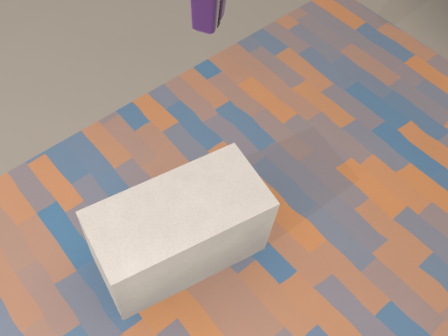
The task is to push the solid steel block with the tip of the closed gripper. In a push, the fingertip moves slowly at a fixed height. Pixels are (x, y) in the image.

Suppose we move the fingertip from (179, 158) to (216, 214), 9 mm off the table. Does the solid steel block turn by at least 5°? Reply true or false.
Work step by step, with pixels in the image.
In the image, it goes mostly down.
The center of mass is at (178, 231). Projected to the push's height, it's at (178, 244).
The push's line passes right of the center of mass.
Pushing down, right of the center of mass, turns it clockwise.
Answer: true
